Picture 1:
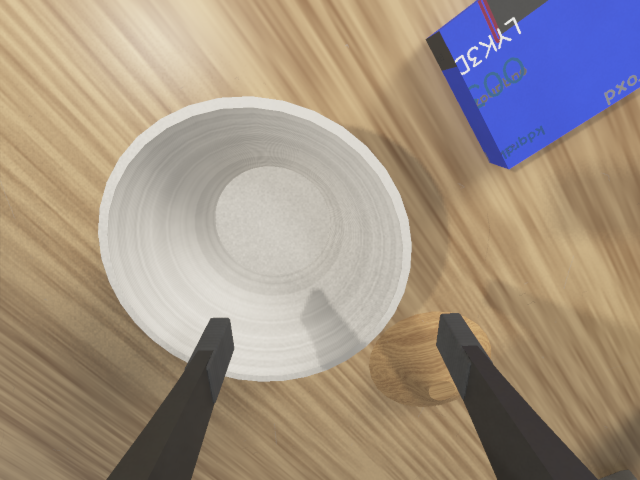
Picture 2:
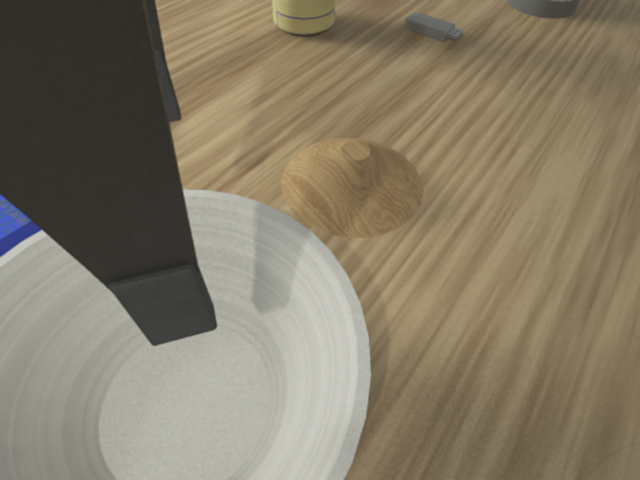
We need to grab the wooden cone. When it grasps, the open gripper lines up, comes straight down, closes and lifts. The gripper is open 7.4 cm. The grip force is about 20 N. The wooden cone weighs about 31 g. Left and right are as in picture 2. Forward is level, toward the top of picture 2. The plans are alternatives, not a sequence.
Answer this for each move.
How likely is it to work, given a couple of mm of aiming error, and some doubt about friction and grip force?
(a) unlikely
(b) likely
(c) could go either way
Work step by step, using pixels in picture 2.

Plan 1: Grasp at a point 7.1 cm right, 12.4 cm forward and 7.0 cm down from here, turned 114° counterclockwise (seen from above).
Open fingertips: [317, 159] and [402, 111]
Their height above the table: 0.9 cm
Way in: a finger hits the wooden cone at [323, 155].
Answer: a

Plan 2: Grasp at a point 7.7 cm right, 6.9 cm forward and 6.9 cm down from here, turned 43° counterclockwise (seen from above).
Open fingertips: [320, 174] and [448, 225]
Their height above the table: 0.9 cm
Way in: a finger hits the wooden cone at [325, 155].
Answer: a
